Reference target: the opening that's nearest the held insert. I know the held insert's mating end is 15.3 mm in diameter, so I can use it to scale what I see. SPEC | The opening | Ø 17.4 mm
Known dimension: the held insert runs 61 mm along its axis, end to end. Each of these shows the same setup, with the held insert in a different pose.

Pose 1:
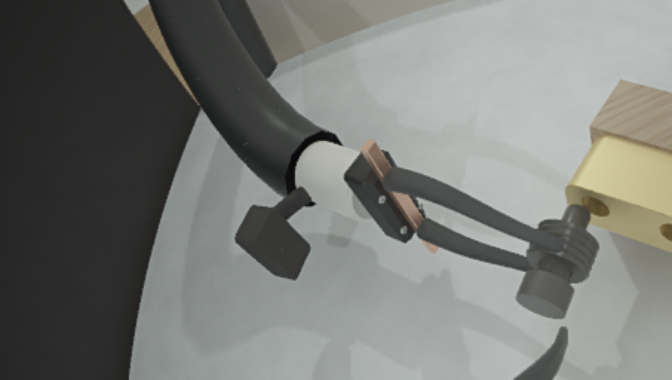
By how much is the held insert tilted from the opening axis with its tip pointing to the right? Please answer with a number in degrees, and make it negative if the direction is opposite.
-6

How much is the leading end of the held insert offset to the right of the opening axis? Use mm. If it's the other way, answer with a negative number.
-6.6

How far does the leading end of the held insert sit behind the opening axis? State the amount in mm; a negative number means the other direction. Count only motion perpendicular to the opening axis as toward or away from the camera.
7.6

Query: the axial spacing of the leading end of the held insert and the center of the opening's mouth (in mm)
3.0 mm

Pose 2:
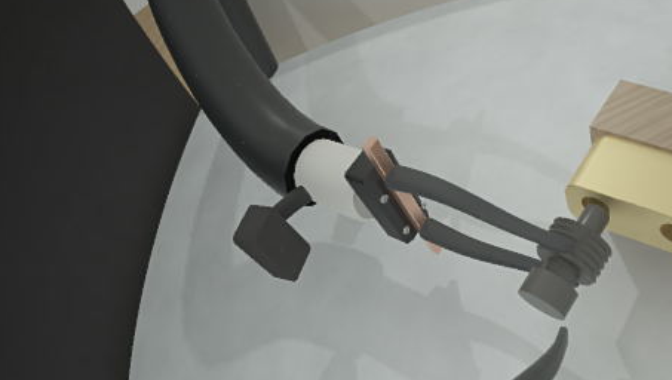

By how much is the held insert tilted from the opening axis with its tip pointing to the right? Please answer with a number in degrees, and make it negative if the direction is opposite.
3

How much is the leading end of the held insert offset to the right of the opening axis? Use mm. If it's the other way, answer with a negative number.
3.0

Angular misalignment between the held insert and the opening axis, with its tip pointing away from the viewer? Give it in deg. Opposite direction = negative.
-6

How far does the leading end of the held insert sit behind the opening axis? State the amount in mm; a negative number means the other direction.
-3.6

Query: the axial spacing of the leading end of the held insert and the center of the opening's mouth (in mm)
3.5 mm

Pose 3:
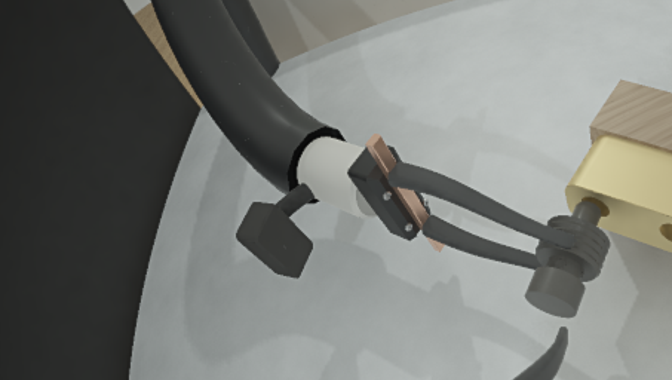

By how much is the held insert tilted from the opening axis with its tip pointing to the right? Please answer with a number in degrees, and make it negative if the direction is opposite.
-6

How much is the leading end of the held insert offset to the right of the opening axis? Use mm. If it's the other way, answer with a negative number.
-2.5

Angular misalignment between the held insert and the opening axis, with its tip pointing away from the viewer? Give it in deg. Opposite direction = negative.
2

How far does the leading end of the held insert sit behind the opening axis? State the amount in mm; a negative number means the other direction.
1.8

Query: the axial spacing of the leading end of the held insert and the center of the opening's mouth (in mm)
1.8 mm

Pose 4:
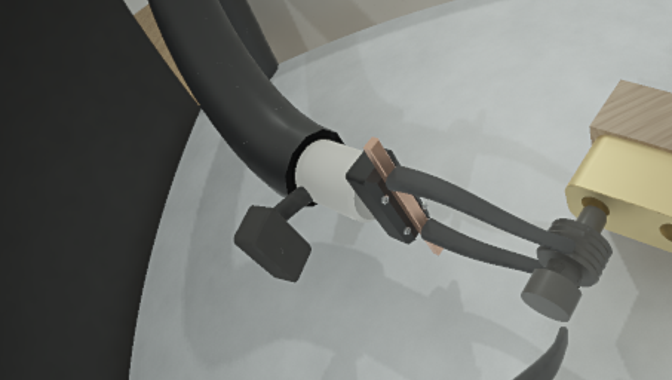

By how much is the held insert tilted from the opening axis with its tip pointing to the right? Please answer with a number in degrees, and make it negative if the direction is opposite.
0

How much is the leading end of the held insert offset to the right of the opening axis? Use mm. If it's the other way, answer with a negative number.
2.0

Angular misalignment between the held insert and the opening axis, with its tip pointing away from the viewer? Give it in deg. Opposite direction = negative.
0

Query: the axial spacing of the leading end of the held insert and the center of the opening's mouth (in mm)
3.9 mm

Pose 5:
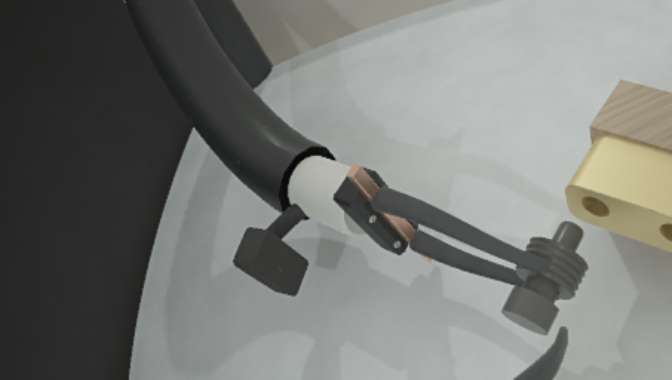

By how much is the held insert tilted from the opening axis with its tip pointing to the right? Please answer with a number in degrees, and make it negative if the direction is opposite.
-2

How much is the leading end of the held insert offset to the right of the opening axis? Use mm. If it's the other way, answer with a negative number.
-5.3

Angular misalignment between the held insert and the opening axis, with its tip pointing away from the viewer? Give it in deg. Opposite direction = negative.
-4

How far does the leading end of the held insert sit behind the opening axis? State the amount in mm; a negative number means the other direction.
12.0

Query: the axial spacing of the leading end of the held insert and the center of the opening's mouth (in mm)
11.9 mm

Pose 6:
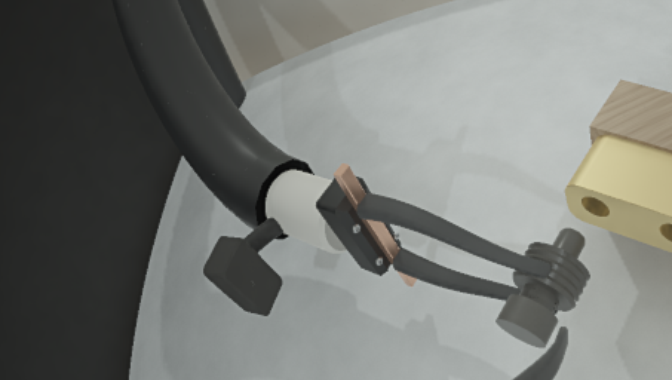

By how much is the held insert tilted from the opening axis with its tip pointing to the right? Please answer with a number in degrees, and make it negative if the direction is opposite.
0

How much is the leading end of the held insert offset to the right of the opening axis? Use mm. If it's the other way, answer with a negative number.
-2.6

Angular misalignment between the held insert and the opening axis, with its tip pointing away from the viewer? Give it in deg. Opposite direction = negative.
0

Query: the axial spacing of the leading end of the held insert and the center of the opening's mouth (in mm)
21.4 mm

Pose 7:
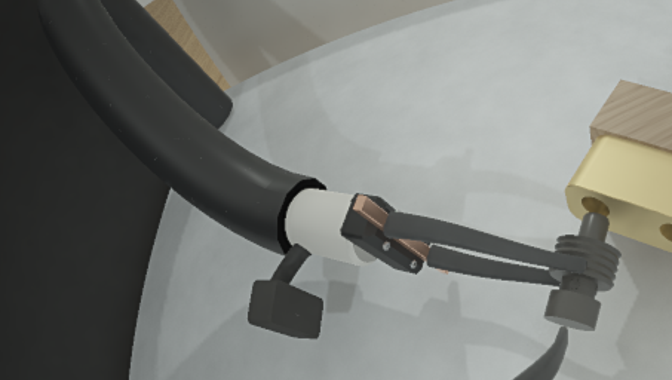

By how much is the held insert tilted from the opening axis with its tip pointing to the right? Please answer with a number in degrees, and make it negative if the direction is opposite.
-13

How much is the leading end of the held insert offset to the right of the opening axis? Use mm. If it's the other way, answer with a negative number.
3.7

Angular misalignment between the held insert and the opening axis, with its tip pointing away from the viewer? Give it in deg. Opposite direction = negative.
-7

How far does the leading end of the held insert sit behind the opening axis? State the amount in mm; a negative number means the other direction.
1.7

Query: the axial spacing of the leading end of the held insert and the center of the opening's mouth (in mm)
4.5 mm

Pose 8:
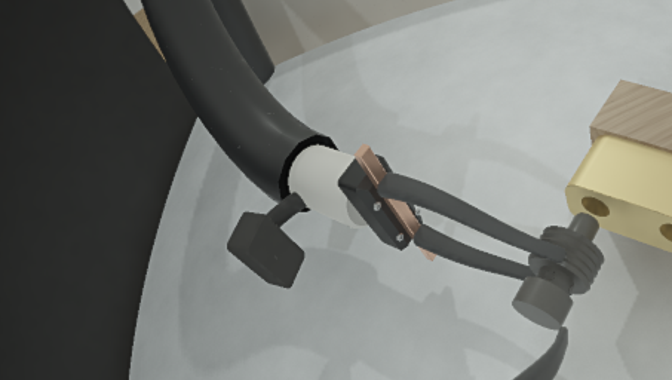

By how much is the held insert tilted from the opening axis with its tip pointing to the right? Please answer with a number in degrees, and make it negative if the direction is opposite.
0

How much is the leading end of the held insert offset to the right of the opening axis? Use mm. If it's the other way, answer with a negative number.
0.0

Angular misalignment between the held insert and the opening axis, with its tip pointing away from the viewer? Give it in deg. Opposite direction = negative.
0

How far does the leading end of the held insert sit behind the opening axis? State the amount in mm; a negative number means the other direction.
0.0

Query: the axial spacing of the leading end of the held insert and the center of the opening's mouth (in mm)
9.6 mm
